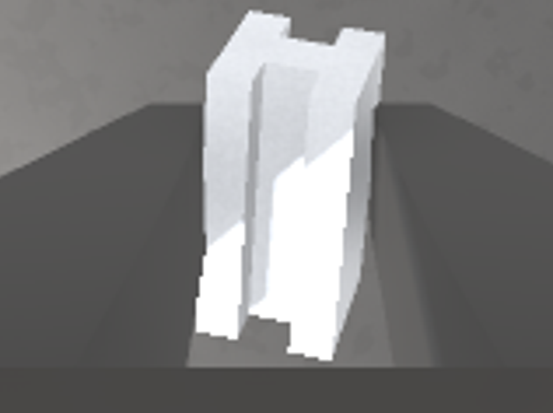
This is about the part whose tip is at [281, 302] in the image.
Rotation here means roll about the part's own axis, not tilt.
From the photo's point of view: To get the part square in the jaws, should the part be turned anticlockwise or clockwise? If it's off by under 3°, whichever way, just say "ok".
Anticlockwise
